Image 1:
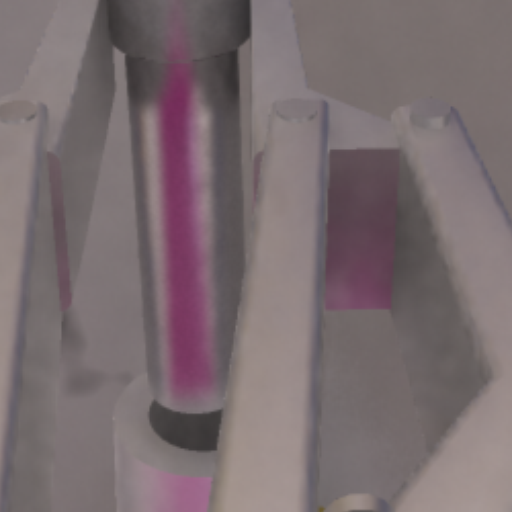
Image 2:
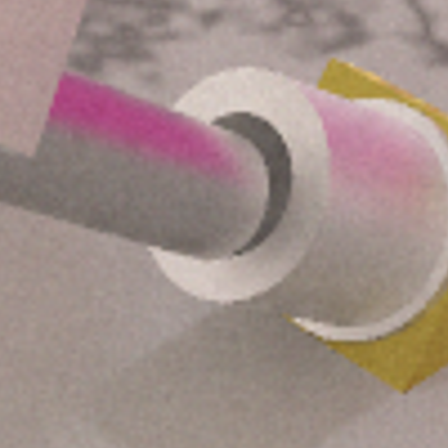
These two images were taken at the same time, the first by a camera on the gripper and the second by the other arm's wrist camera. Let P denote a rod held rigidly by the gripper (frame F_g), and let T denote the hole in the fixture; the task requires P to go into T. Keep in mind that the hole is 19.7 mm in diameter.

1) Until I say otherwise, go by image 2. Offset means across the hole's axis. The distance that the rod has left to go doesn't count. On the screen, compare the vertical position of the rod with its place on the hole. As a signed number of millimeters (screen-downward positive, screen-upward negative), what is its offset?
+2.2 mm
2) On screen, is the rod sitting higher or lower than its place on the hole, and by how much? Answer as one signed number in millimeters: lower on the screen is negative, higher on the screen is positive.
-2.2 mm
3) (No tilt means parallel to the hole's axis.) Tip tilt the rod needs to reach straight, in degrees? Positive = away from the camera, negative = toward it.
-2°
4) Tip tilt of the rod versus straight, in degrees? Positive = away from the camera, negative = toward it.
+2°
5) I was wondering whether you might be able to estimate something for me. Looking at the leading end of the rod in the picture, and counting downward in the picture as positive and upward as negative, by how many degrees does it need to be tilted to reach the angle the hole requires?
-2°
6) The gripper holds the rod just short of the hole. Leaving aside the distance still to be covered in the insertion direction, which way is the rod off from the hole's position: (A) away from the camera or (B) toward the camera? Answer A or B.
B
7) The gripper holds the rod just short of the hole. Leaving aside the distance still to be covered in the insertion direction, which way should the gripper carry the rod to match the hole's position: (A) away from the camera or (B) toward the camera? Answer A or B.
A
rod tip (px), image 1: (198, 378)
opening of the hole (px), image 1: (206, 412)
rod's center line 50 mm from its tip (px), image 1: (185, 118)
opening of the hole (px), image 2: (232, 184)
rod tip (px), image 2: (213, 195)
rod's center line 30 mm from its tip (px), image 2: (68, 147)
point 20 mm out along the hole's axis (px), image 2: (137, 157)
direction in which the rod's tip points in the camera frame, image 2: [0.51, 0.13, 0.85]
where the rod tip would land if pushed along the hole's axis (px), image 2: (236, 202)
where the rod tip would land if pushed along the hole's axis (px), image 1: (198, 403)
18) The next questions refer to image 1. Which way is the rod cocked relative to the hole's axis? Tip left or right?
right
